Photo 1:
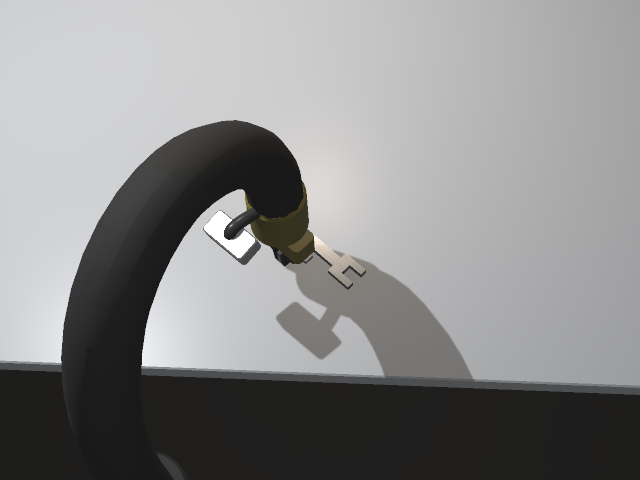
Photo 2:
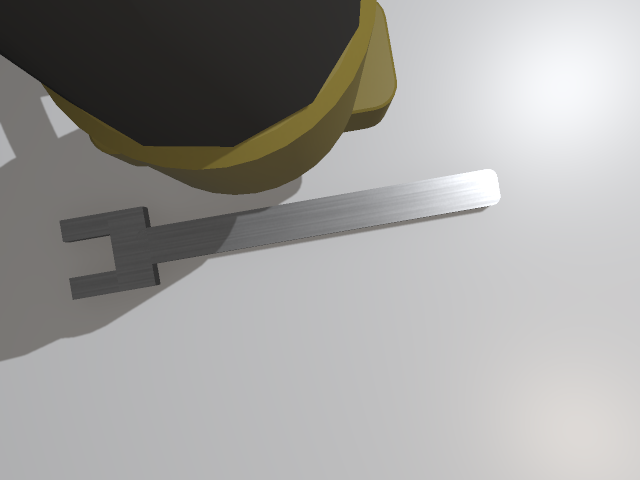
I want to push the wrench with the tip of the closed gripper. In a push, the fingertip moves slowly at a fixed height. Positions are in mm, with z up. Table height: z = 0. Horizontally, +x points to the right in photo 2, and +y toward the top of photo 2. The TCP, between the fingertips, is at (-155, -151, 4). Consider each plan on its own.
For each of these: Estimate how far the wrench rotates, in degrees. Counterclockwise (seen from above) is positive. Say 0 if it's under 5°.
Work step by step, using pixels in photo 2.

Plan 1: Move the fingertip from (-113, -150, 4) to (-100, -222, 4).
Center of mass: (263, 226)
Path: (367, 125) to (398, 304)
Looking along the push, its line passes 48 mm left of the center of mass.
Pushing on the left turns it clockwise.
Answer: -33

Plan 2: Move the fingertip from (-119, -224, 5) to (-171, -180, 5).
Center of mass: (263, 226)
Path: (350, 310) to (222, 199)
Looking along the push, its line passes 3 mm left of the center of mass.
That leaves almost no lever to turn it.
Answer: 0
